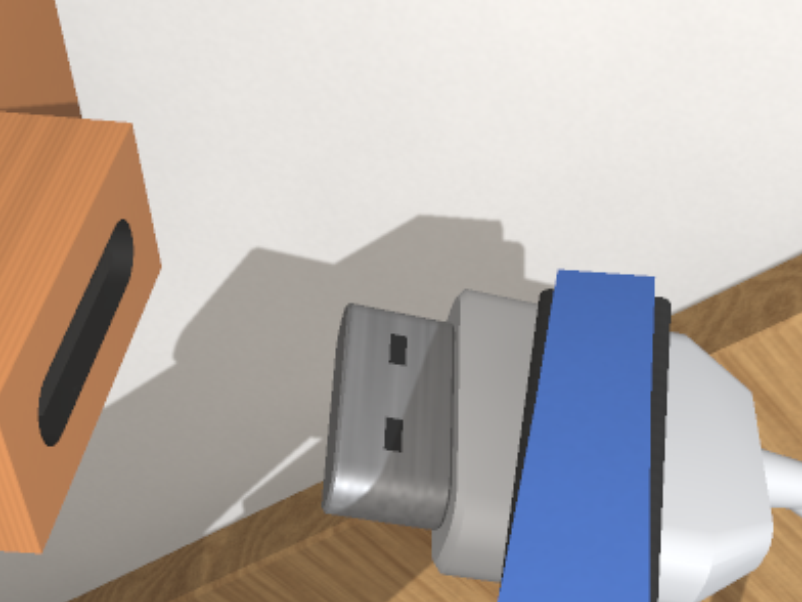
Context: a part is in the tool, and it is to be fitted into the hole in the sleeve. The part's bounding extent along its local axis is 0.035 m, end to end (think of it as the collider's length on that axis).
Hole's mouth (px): (89, 327)
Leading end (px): (335, 402)
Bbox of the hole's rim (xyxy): [38, 220, 133, 443]
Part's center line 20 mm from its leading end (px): (582, 446)
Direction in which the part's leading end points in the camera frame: [-0.92, -0.19, -0.34]
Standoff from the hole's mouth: 16 mm
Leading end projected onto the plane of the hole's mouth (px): (121, 386)
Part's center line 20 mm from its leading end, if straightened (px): (594, 421)
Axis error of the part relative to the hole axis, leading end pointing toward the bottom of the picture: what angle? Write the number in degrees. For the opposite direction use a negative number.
-6.3
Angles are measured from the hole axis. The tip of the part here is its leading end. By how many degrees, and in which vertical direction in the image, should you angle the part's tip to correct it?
6.3° down
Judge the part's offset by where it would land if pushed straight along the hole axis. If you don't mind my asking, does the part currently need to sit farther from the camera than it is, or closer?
closer
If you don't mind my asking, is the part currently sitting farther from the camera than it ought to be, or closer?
farther
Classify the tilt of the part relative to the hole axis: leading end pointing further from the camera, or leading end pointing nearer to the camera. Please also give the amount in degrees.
Nearer, 16.7°
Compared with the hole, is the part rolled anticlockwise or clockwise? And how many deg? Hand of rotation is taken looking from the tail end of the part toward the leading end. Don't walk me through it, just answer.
0.0°
